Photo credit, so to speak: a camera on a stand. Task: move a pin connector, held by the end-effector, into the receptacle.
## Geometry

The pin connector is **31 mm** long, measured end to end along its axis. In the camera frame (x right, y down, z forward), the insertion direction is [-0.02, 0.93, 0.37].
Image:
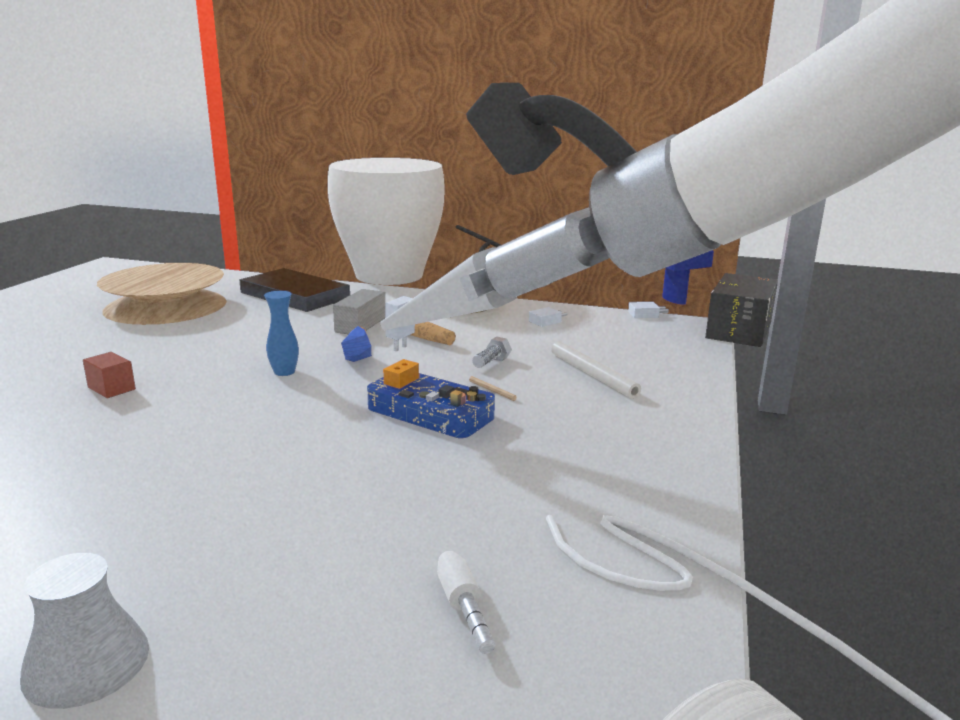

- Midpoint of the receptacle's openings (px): x=401, y=366
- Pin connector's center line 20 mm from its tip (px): x=400, y=318
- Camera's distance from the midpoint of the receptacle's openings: 48.8 cm
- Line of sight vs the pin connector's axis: 67°
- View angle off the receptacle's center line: 68°
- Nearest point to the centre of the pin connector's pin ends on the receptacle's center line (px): x=400, y=344
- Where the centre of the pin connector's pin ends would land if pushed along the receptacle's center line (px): x=400, y=370
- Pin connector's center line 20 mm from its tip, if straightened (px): x=399, y=317

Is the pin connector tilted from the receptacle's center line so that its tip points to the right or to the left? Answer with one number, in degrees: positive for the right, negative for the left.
-2

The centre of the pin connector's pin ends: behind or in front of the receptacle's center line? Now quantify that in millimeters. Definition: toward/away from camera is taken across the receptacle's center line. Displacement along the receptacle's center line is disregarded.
7.4 mm in front

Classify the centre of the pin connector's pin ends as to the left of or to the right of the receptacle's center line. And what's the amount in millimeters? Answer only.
0.3 mm left
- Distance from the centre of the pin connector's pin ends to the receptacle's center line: 7.4 mm
